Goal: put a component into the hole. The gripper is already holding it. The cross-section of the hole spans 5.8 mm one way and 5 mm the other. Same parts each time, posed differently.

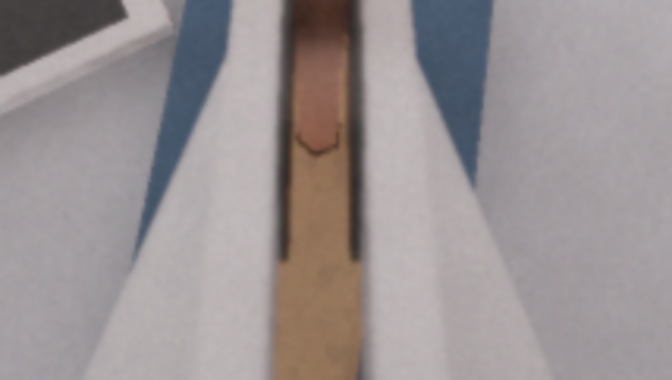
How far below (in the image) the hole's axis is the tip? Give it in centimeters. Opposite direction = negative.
0.00
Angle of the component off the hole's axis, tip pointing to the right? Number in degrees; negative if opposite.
0.1
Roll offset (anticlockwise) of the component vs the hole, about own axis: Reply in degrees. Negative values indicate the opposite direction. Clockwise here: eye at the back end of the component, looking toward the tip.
0.0

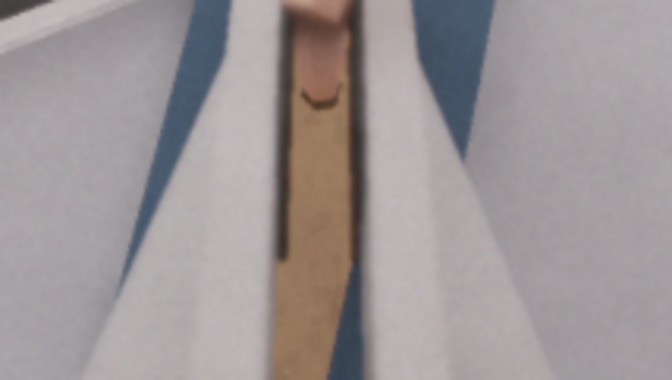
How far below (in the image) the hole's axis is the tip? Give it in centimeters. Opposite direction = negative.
0.00
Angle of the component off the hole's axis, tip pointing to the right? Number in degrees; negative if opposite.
-1.2
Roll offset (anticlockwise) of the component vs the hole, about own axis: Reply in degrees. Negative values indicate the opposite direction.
-7.8

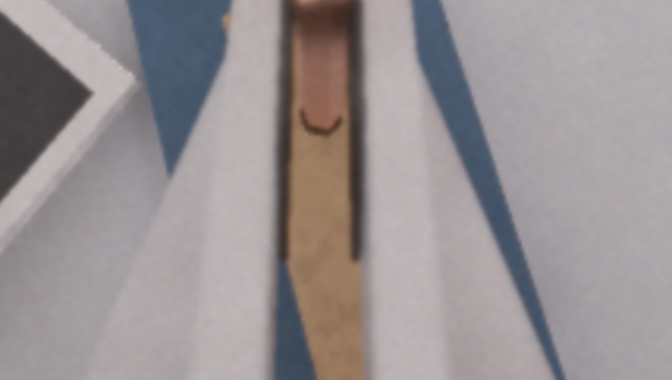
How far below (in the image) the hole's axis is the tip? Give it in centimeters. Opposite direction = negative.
-0.02
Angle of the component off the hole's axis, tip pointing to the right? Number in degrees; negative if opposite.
0.1
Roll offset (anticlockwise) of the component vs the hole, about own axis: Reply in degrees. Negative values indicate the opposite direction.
0.0

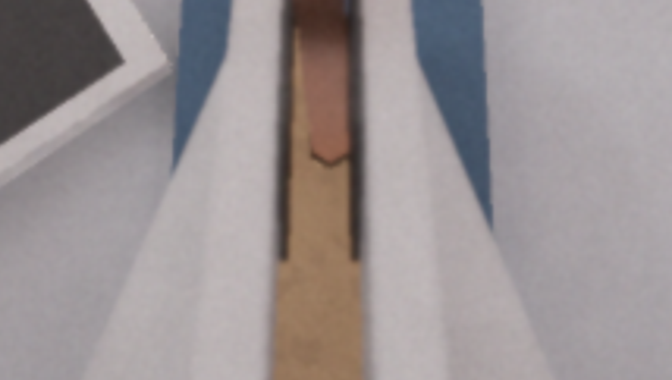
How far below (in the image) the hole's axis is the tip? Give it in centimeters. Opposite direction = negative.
0.00
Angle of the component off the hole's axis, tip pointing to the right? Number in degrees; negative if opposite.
0.0
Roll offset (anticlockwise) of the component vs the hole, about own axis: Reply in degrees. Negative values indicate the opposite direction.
0.0

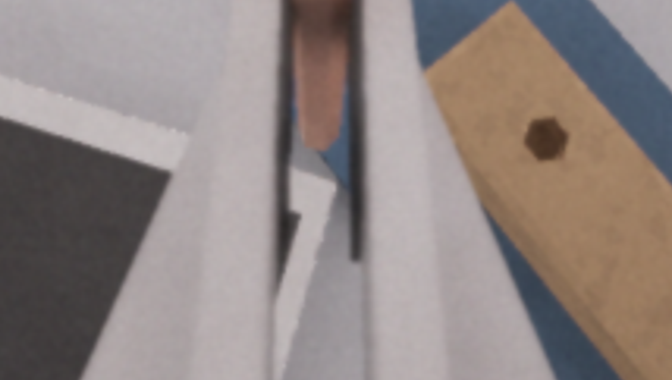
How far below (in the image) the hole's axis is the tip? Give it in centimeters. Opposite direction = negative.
-0.06
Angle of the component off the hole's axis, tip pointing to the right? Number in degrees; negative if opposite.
0.0
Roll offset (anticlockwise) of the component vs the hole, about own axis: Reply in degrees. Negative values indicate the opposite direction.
-20.4

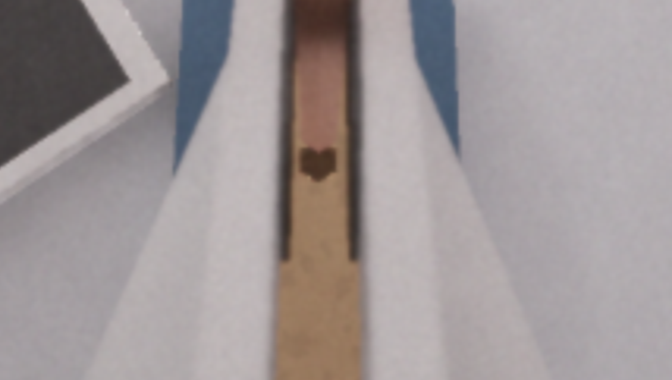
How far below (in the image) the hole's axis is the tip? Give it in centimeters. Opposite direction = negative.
0.00
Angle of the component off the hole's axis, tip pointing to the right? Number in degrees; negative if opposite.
0.0
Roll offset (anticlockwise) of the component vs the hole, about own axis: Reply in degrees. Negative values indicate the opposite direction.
0.0

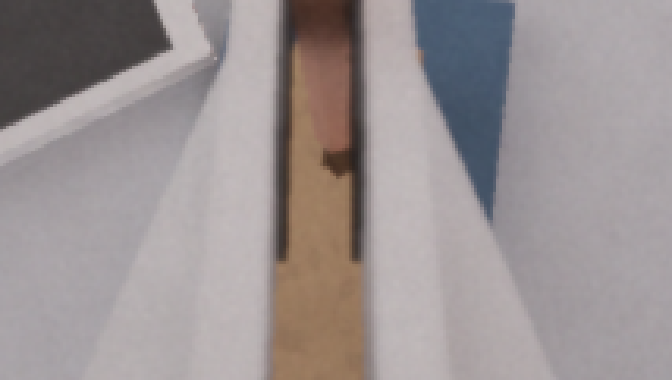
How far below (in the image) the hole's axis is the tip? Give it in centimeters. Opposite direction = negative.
0.00
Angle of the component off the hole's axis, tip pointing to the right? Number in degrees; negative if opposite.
-2.3
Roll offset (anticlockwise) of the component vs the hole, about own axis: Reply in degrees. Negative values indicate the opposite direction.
-3.2

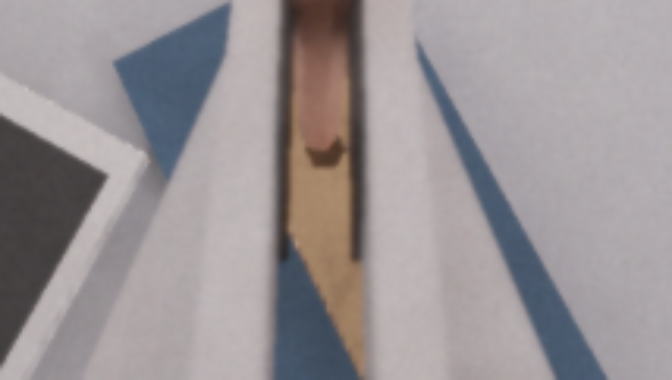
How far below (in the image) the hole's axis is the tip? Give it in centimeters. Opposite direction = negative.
0.12
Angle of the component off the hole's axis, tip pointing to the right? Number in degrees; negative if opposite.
0.0
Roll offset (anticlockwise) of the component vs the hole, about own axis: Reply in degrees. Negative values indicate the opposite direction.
-7.7
